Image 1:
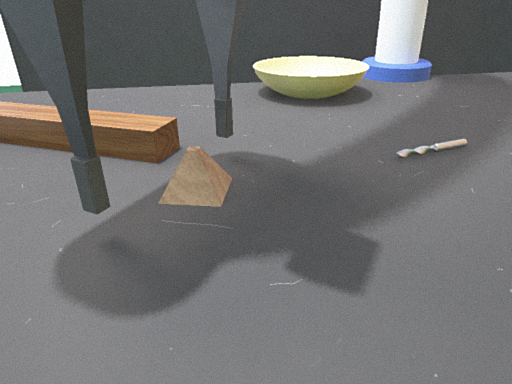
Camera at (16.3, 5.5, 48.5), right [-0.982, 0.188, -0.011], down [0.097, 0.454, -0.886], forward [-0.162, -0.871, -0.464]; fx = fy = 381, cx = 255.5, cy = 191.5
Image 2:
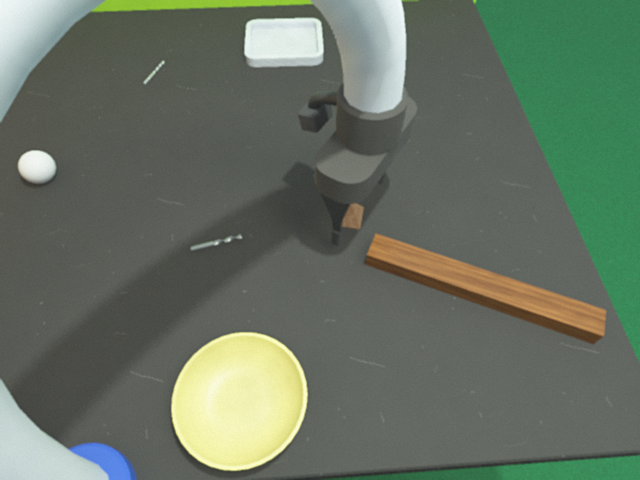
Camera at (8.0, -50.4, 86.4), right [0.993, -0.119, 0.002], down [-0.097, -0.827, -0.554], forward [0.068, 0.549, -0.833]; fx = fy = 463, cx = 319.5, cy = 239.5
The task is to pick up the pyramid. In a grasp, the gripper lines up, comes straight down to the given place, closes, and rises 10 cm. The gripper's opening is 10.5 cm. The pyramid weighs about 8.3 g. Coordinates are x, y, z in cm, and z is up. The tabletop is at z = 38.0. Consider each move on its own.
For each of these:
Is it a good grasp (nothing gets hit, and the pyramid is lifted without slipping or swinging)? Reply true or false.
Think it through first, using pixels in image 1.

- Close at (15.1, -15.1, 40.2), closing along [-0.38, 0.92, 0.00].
Open fingertips: (173, 131) and (260, 189)
Their height above the table: 2.2 cm
Way in: clear.
The fingers overlap it by 0.4 cm from their tips.
They meet a corner or a slope.
That's too steep for friction to hold.
Answer: false

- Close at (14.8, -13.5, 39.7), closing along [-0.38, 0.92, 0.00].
Open fingertips: (180, 146) and (275, 215)
Their height above the table: 1.7 cm
Way in: clear.
The fingers overlap it by 1.0 cm from their tips.
They meet a corner or a slope.
That's too steep for friction to hold.
Answer: false
